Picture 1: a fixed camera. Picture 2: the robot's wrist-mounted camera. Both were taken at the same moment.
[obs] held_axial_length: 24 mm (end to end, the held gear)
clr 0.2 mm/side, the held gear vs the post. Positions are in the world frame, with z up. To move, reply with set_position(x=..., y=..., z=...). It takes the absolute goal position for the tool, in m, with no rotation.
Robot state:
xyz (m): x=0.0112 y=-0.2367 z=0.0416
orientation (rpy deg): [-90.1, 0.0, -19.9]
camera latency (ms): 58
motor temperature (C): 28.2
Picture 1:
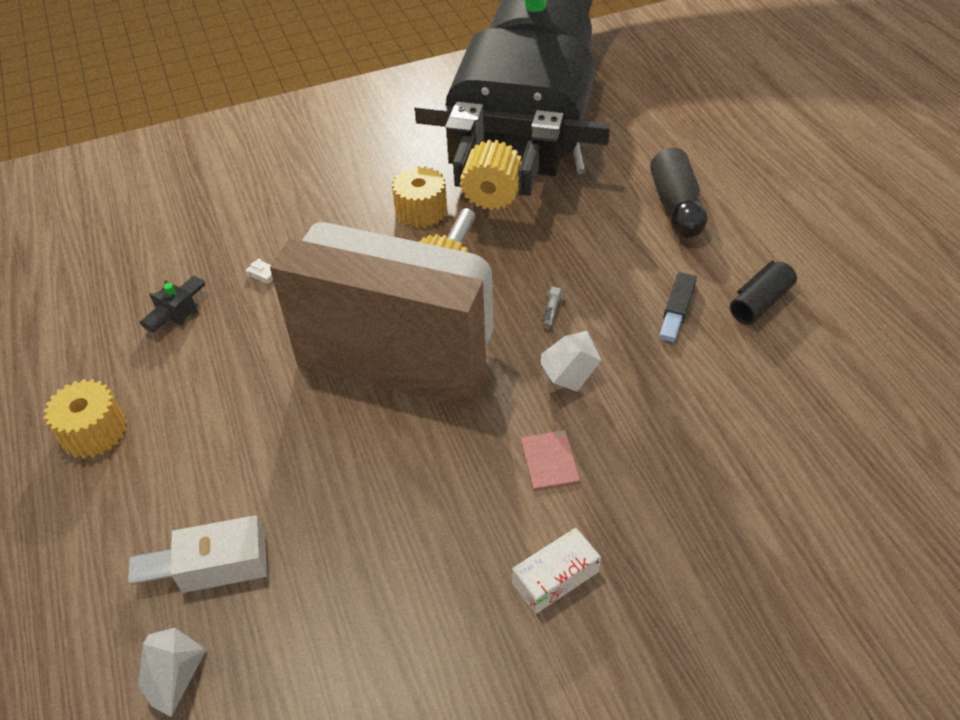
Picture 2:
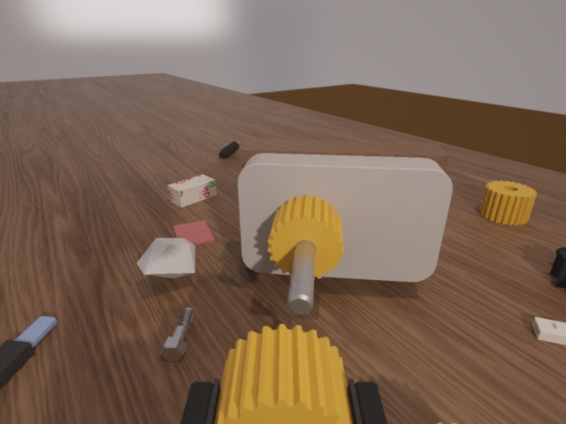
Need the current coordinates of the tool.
x=0.0112 y=-0.2367 z=0.0416
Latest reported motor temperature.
28.2 C
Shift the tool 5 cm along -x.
set_position(x=-0.0388, y=-0.2367, z=0.0416)
